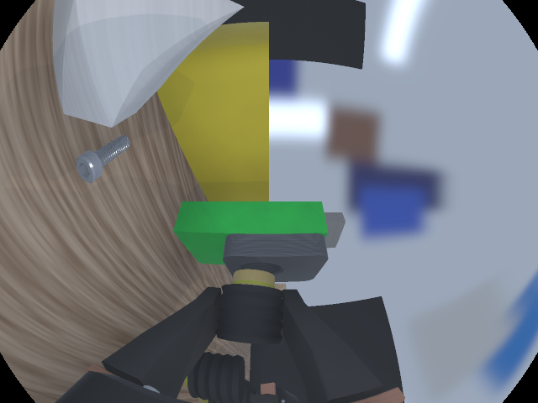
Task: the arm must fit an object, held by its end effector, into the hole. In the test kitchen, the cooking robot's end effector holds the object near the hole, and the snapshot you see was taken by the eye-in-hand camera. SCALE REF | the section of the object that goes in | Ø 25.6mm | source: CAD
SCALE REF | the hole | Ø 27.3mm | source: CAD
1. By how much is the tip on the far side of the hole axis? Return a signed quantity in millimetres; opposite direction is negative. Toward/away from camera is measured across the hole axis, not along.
-2.2
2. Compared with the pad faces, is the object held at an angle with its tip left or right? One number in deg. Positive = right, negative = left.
3.5
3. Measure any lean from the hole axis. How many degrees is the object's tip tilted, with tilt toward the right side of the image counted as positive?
3.5°
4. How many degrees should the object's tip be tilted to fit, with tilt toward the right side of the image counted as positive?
-3.5°
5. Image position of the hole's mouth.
[260, 270]
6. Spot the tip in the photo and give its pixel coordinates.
[254, 275]
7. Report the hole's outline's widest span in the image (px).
43 px
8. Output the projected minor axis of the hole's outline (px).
13 px
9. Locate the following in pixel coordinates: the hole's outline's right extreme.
[281, 270]
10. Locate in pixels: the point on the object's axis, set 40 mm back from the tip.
[248, 339]
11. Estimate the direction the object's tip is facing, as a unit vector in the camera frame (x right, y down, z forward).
[0.06, -0.78, 0.62]
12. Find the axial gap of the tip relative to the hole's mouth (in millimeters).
4.3 mm
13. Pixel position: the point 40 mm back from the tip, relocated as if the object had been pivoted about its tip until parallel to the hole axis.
[252, 339]
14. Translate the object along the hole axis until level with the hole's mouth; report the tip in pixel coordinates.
[254, 269]
